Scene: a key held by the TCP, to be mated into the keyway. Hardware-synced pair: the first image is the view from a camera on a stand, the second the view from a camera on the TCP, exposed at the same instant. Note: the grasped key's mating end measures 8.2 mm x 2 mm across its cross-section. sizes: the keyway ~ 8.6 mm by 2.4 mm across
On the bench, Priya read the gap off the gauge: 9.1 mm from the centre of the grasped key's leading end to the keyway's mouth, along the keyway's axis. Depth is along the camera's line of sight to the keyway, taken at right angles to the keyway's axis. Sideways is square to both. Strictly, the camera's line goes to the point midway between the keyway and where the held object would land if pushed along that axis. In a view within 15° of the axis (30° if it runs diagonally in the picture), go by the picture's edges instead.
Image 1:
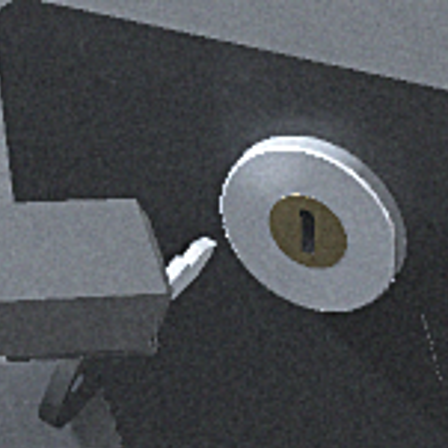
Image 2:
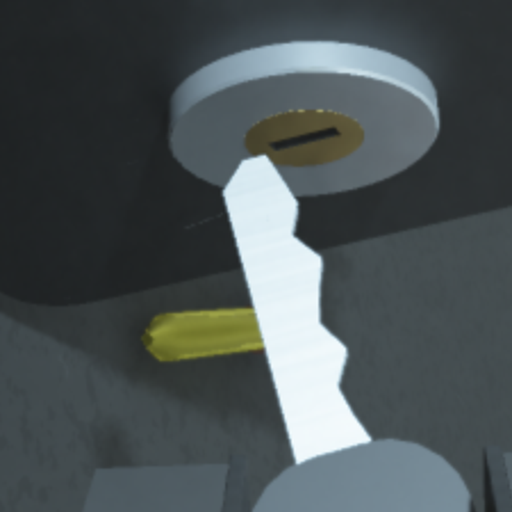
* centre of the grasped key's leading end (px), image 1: (208, 246)
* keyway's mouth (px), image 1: (307, 232)
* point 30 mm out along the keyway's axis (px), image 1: (229, 335)
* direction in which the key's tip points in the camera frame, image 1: [0.38, -0.50, 0.78]
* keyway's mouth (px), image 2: (304, 138)
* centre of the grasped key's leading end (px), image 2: (255, 162)
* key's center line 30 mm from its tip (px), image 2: (328, 420)
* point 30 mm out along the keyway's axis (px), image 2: (320, 383)
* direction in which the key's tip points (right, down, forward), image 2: [-0.28, -0.85, 0.45]
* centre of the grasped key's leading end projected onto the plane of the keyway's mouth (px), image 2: (251, 88)
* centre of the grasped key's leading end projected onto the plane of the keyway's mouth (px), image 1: (232, 215)
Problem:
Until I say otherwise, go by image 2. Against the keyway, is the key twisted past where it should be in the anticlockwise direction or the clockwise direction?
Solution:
clockwise
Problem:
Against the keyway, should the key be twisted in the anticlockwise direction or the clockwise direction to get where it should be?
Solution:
anticlockwise
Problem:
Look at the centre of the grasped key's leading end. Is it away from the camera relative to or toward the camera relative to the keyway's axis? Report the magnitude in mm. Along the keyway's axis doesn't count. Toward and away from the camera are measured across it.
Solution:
toward, 12.6 mm
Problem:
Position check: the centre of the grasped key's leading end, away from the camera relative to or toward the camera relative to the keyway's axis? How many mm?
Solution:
toward, 12.6 mm
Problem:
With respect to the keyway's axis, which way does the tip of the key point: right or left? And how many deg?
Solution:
left, 11 degrees
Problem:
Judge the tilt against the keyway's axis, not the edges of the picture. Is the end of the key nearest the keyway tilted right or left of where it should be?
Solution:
left
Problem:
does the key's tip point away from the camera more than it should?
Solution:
yes
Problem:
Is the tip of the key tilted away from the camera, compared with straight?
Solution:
Yes
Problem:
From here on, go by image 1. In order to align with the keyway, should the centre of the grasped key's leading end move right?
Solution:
yes
